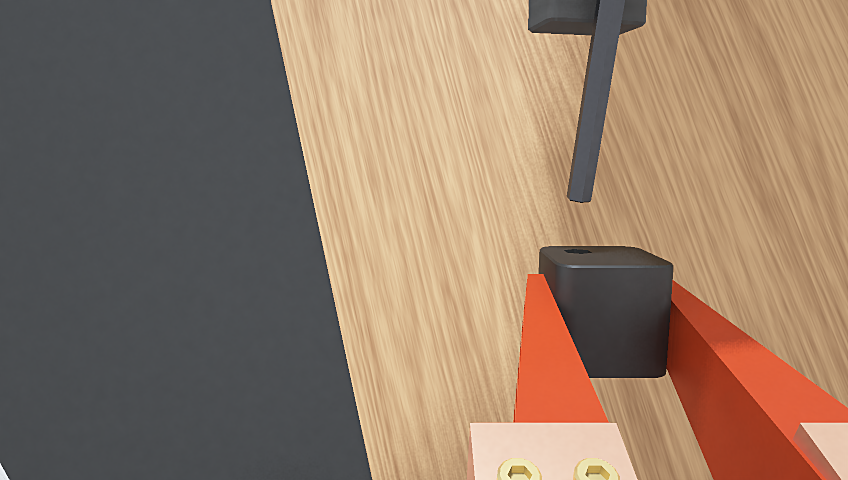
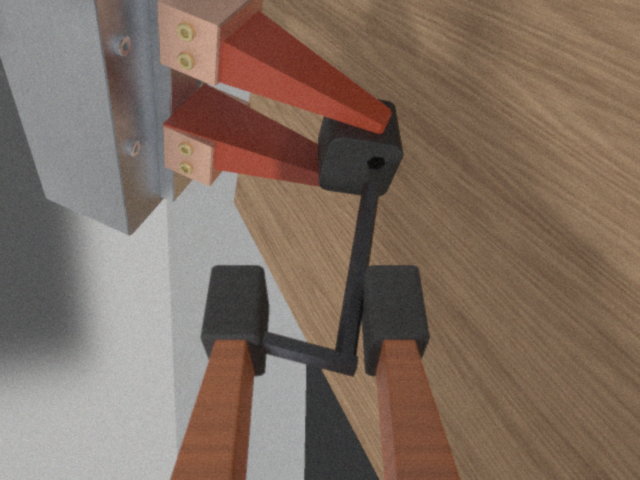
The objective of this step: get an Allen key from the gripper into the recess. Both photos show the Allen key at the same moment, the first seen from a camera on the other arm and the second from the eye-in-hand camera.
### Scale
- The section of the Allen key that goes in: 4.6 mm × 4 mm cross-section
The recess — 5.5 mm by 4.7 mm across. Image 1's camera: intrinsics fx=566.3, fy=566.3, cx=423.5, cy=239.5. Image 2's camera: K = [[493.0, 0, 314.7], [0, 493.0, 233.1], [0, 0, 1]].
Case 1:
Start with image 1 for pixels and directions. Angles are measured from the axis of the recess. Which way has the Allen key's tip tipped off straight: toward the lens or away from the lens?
Away from the lens, by 8°.
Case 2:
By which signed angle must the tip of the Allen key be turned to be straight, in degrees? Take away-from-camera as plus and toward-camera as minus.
-8°
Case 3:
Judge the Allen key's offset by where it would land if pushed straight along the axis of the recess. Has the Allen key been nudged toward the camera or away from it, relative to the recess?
Toward it
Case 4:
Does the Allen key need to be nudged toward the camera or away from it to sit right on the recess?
Away from it
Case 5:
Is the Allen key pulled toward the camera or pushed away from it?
pulled
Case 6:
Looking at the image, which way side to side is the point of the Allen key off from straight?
Left
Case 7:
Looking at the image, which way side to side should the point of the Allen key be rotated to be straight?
Right
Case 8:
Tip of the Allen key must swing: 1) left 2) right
2
